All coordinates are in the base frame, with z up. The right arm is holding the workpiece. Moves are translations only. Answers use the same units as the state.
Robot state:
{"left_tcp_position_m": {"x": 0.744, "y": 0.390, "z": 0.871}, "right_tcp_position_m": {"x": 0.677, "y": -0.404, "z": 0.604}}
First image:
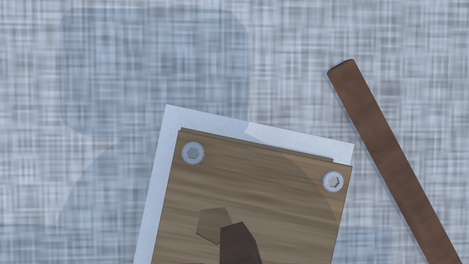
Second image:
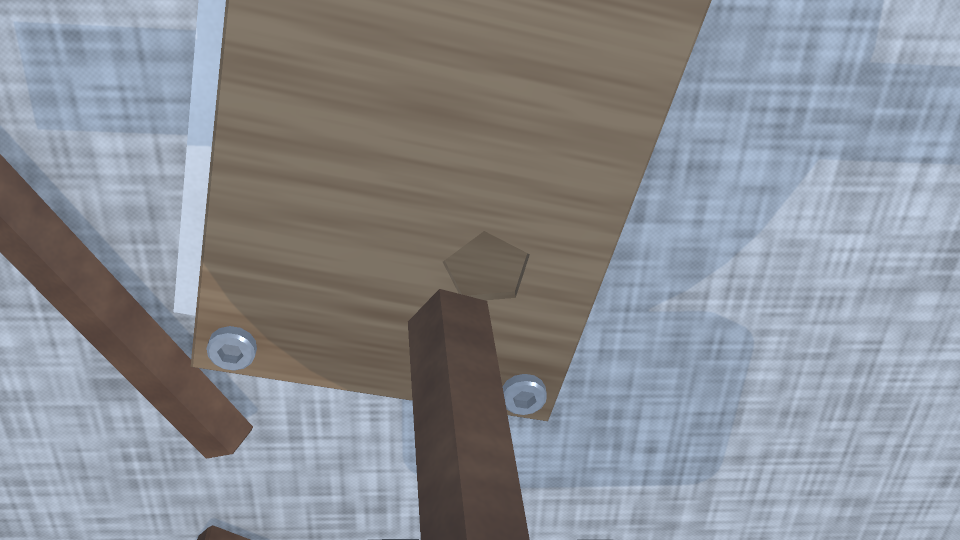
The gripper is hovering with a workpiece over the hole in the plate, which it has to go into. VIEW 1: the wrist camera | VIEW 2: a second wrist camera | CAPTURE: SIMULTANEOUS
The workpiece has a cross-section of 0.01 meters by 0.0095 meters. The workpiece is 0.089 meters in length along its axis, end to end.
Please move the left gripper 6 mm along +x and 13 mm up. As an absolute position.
{"x": 0.750, "y": 0.390, "z": 0.884}
